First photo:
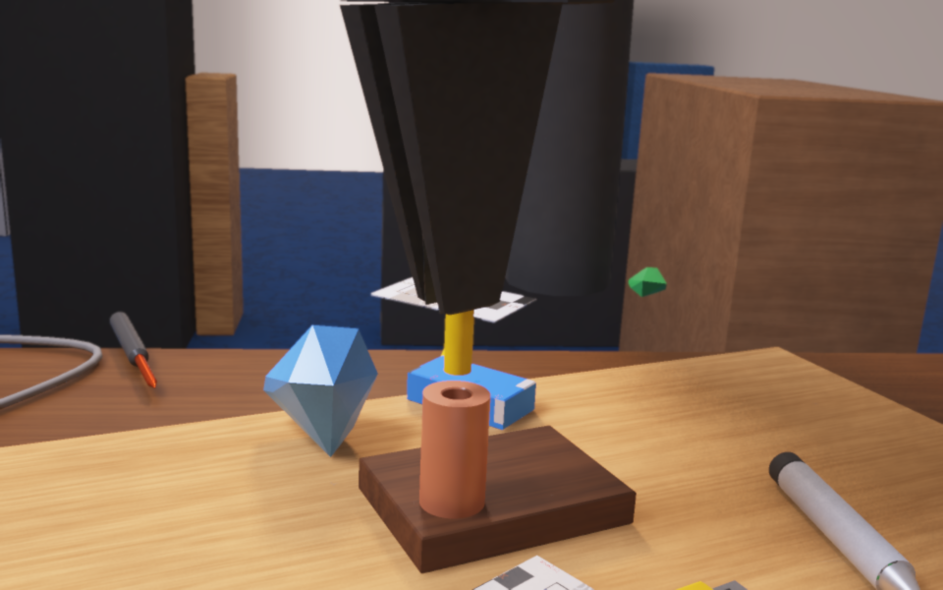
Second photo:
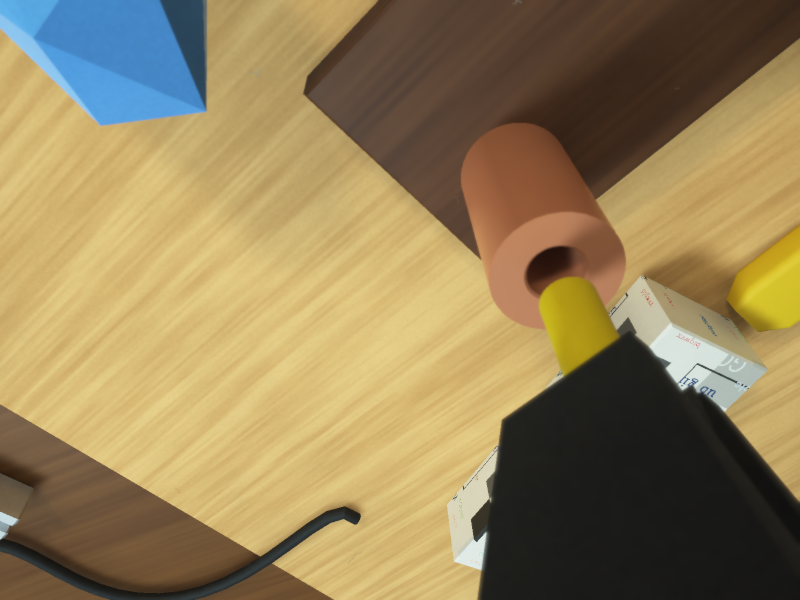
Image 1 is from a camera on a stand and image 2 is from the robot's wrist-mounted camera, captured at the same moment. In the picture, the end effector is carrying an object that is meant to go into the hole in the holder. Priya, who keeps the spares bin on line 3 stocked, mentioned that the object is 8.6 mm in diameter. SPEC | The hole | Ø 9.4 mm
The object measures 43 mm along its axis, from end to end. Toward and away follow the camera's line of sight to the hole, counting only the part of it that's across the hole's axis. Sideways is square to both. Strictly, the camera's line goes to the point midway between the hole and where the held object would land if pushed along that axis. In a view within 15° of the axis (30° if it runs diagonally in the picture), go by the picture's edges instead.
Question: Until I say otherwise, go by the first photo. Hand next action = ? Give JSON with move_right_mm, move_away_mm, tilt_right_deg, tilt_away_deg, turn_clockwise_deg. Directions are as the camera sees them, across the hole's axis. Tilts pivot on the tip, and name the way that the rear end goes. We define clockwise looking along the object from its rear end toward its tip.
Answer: {"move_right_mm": 0.1, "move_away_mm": 0.1, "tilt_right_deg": 0, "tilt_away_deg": 0, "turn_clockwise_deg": 0}
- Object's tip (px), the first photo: x=457, y=370
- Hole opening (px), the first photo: x=456, y=393
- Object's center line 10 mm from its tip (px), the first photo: x=458, y=340
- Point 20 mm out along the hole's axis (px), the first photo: x=459, y=332
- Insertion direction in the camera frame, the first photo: [-0.05, 0.96, 0.29]
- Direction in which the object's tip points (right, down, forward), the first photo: [-0.05, 0.96, 0.29]
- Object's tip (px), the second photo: x=568, y=301
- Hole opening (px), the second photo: x=557, y=273
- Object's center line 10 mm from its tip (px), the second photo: x=586, y=343
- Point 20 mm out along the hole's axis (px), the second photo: x=591, y=353
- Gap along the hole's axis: 7.7 mm
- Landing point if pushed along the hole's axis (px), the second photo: x=556, y=274
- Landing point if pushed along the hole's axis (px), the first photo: x=456, y=393
